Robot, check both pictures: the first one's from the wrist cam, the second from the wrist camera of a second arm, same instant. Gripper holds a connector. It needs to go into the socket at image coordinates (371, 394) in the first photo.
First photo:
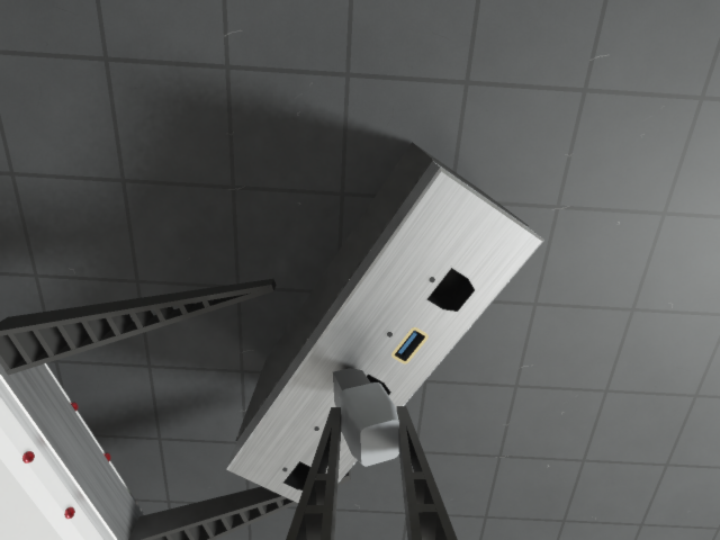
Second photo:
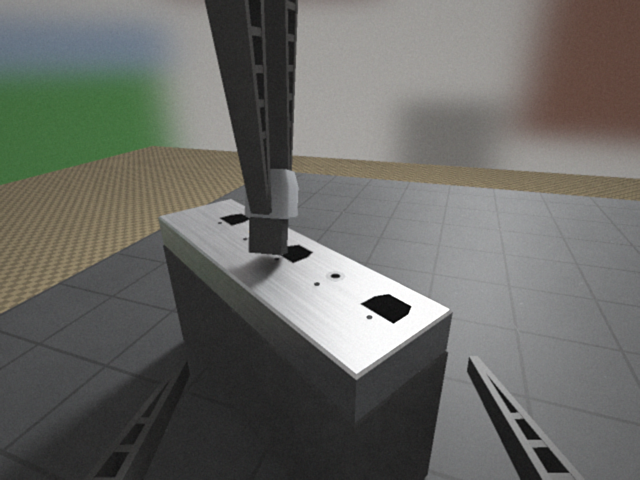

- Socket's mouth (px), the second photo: x=294, y=252

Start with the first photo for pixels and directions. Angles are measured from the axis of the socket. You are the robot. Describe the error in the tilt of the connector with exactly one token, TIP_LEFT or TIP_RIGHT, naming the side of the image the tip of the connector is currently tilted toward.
TIP_LEFT

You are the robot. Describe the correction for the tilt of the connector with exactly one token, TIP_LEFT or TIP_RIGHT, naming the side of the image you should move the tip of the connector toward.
TIP_RIGHT
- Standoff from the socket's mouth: 0.0033 m
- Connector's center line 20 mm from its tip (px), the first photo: x=366, y=418
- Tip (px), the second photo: x=270, y=252
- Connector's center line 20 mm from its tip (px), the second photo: x=271, y=201
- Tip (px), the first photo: x=348, y=384
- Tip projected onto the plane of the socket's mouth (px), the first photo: x=348, y=378

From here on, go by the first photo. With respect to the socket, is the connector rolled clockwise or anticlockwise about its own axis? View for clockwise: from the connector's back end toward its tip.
Anticlockwise

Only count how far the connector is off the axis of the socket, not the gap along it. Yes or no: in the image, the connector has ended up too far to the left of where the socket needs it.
Yes
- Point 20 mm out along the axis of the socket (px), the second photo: x=292, y=206
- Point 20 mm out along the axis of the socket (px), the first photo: x=372, y=432
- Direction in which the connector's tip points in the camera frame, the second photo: [-0.05, 0.99, 0.10]
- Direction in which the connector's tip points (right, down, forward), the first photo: [-0.33, -0.31, 0.89]
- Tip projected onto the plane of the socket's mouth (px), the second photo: x=270, y=259

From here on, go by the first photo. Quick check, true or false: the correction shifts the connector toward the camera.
False

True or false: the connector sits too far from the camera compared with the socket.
False

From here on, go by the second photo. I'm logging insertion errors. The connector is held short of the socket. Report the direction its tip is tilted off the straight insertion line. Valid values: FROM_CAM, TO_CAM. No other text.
TO_CAM

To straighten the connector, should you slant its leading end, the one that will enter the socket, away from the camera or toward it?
away

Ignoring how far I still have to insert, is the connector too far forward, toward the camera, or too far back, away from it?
It's too far forward.

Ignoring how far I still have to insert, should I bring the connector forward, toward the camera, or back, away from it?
I should bring it back.
